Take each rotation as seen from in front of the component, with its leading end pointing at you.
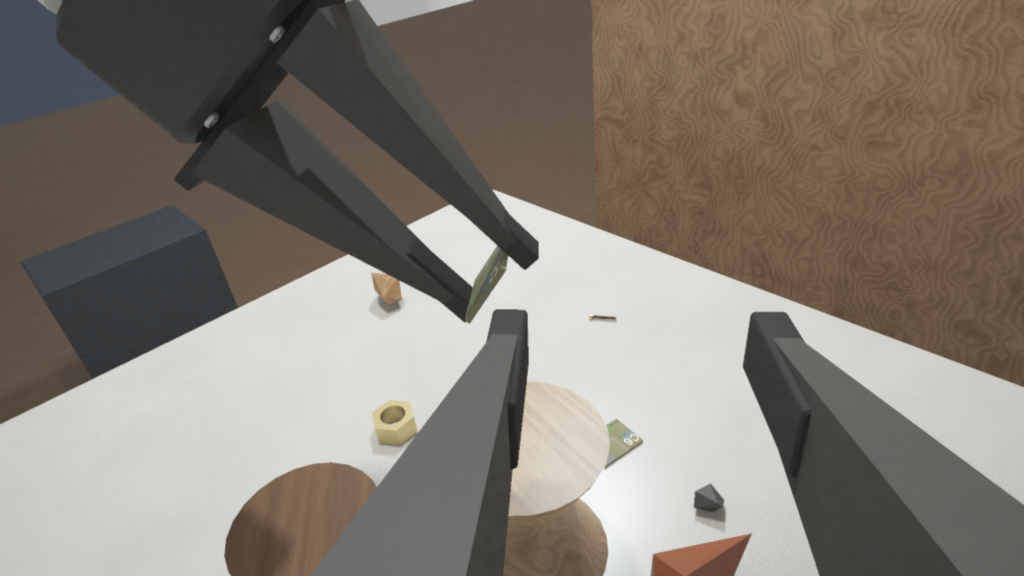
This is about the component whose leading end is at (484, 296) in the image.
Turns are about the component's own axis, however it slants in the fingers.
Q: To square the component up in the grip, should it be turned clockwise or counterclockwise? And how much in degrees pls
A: Clockwise, 13°
